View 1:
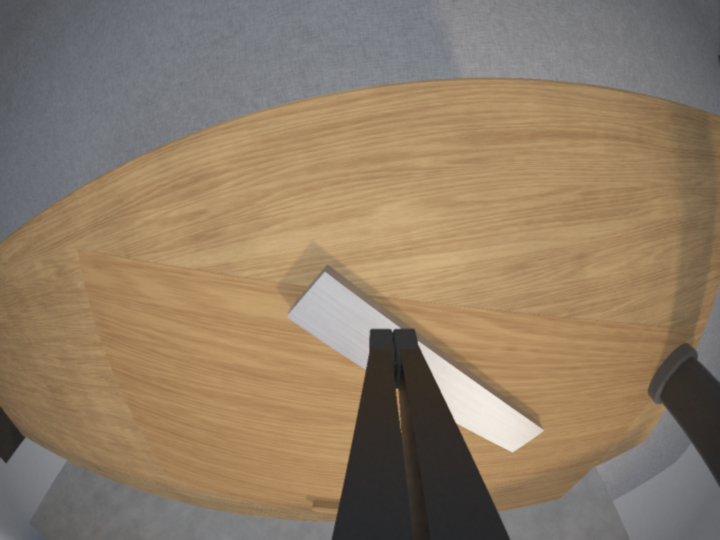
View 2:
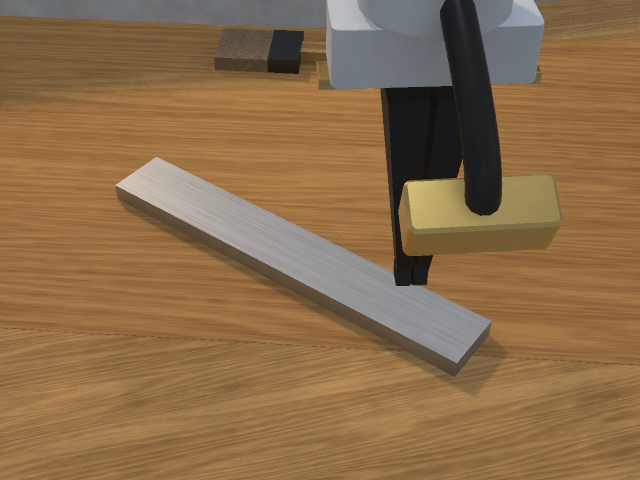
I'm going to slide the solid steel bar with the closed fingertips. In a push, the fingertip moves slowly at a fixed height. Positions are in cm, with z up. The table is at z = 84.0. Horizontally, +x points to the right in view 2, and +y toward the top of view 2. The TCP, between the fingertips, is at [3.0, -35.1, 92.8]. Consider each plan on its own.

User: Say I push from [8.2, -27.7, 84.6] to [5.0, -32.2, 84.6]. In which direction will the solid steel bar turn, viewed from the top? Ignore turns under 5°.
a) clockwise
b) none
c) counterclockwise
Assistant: a

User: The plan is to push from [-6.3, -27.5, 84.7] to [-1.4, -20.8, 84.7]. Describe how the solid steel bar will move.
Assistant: It slides, and turns clockwise by about 25° (seen from above).

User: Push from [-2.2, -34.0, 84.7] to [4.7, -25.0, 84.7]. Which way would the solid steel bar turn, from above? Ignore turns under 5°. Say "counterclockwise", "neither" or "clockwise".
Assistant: counterclockwise
